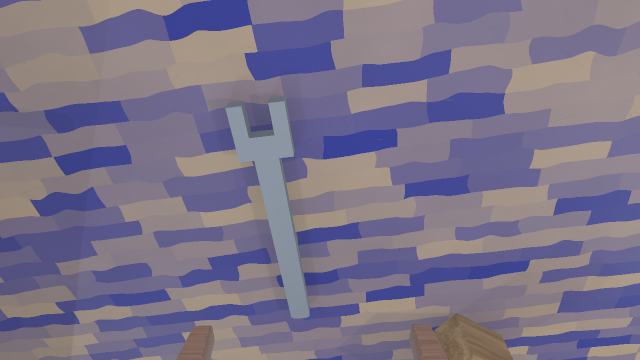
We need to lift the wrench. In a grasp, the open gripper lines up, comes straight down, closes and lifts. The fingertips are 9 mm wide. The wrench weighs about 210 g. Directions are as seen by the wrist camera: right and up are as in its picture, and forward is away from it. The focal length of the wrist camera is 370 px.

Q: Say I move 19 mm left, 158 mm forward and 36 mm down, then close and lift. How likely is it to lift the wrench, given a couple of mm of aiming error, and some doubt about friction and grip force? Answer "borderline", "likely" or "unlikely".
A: borderline

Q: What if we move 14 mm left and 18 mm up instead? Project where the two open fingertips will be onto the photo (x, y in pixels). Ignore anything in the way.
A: [171, 277] and [369, 276]
